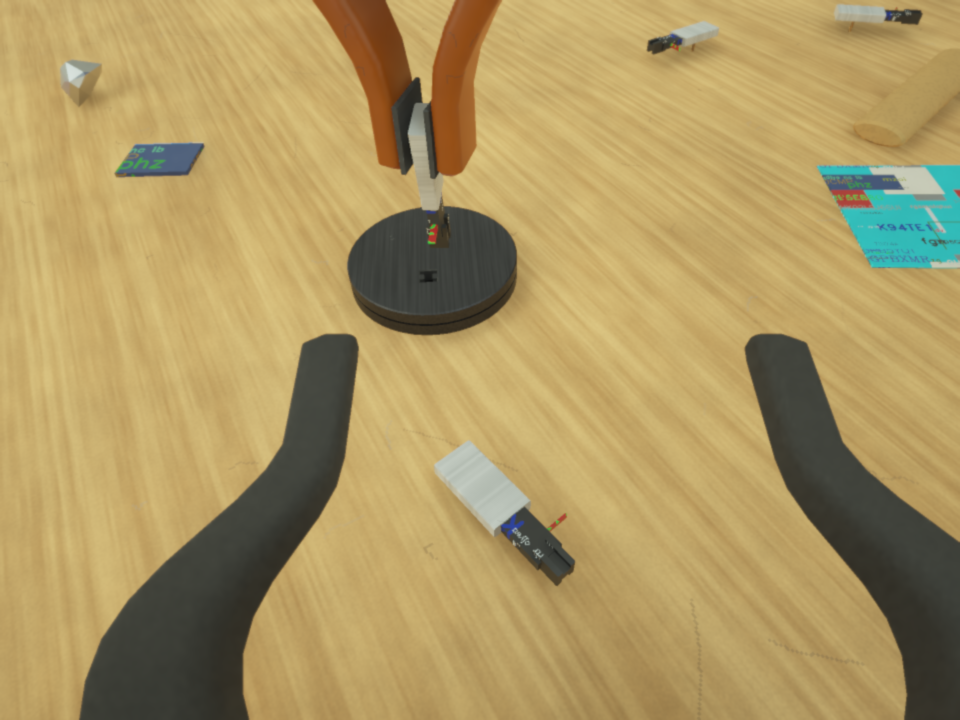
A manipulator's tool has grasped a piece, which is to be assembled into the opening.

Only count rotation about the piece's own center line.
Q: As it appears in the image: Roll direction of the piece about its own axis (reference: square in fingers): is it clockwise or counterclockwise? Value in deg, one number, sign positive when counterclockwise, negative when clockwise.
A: 11
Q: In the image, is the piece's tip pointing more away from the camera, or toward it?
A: Away
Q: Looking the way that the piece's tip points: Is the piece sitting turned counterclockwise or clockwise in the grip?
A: Counterclockwise
